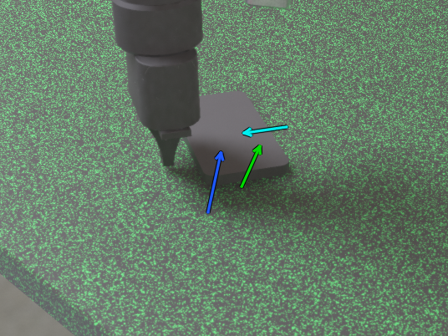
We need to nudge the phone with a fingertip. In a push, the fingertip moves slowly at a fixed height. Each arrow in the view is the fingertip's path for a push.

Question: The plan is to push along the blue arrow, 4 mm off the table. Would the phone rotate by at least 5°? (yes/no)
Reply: no
